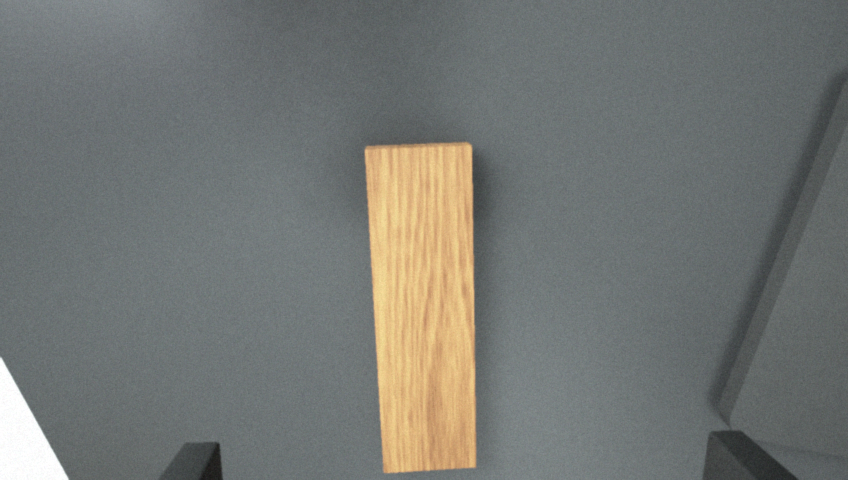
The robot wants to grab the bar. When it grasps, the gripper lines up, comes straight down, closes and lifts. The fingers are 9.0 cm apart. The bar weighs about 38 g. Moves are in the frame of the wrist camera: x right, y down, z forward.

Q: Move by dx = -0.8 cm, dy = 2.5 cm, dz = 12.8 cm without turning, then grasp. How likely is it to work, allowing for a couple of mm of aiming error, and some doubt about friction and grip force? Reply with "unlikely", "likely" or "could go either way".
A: could go either way

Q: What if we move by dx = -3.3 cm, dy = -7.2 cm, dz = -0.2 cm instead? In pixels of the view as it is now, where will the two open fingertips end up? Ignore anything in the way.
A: (37, 84) and (533, 89)

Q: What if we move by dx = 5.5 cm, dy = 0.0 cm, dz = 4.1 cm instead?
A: (497, 415) and (841, 408)

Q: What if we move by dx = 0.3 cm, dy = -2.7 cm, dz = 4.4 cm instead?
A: (293, 304) and (636, 301)

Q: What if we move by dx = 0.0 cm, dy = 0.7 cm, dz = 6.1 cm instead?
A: (294, 421) and (606, 414)

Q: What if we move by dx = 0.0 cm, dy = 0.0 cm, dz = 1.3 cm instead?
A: (245, 455) and (674, 444)

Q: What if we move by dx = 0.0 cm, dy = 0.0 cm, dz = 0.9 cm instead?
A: (238, 463) and (683, 452)
